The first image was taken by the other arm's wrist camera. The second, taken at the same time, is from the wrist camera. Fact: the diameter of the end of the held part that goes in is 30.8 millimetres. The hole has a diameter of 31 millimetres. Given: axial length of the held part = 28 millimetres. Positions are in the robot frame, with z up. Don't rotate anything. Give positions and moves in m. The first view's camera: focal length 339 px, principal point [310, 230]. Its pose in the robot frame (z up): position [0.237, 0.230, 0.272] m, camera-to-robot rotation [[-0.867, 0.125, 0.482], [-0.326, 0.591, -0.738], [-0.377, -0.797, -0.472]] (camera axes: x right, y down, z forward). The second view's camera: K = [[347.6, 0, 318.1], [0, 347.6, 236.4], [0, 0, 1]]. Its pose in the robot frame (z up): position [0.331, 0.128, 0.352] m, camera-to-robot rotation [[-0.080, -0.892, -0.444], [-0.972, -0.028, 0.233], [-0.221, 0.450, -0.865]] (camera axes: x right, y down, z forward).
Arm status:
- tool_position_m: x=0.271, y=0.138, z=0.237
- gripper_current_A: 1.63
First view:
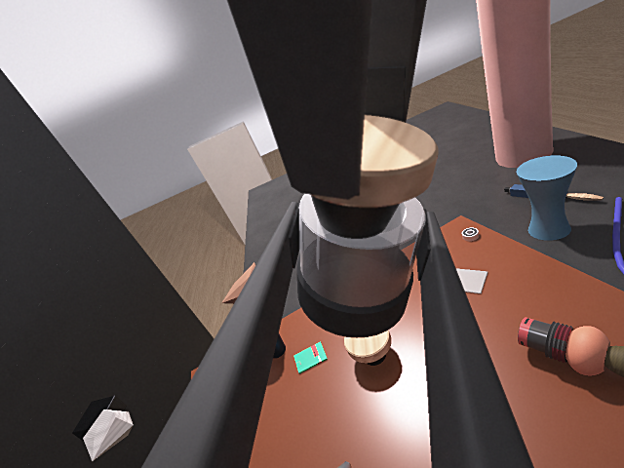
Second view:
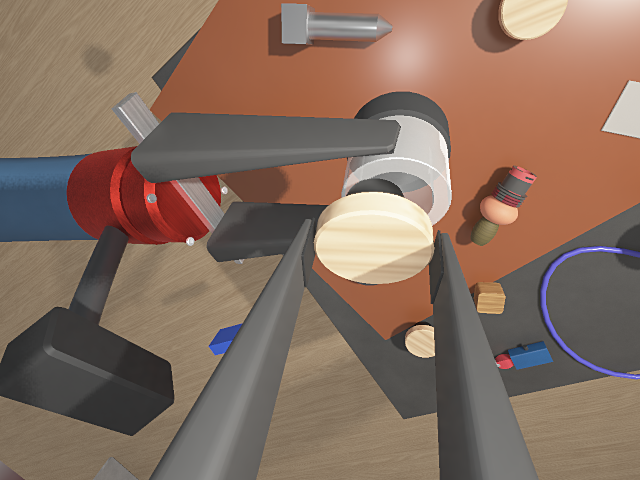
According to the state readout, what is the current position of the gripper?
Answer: x=0.271, y=0.138, z=0.237
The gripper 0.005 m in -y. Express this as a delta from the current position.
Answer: x=0.000, y=-0.005, z=0.000
